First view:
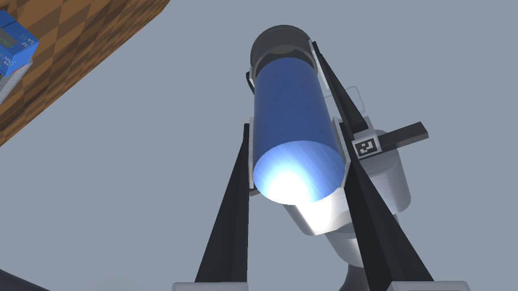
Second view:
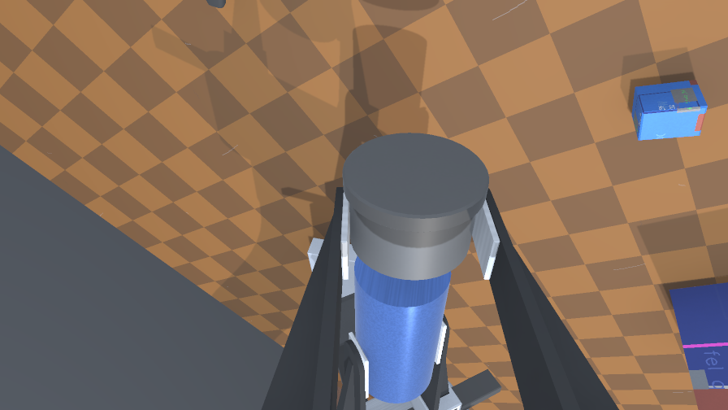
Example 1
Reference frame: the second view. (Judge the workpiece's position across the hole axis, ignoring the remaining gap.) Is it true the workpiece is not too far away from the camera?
No
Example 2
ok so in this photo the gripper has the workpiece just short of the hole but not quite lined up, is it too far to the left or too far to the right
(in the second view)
too far to the left
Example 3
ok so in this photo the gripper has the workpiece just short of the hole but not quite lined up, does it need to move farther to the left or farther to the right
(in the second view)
farther to the right
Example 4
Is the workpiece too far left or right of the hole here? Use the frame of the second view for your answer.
left
